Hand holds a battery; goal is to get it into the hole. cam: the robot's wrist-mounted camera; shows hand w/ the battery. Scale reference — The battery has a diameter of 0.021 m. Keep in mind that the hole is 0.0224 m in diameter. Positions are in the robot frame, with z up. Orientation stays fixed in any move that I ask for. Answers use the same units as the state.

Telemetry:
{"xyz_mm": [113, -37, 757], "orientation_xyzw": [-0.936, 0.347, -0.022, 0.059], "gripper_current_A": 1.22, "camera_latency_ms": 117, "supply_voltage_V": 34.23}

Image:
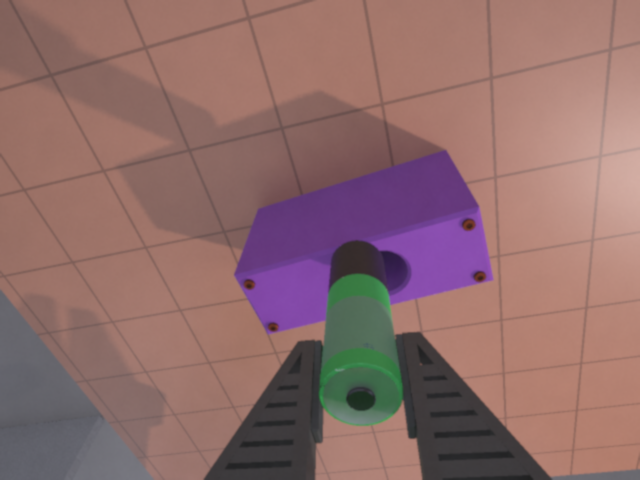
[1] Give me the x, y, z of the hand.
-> [113, -37, 757]

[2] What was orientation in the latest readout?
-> [-0.936, 0.347, -0.022, 0.059]
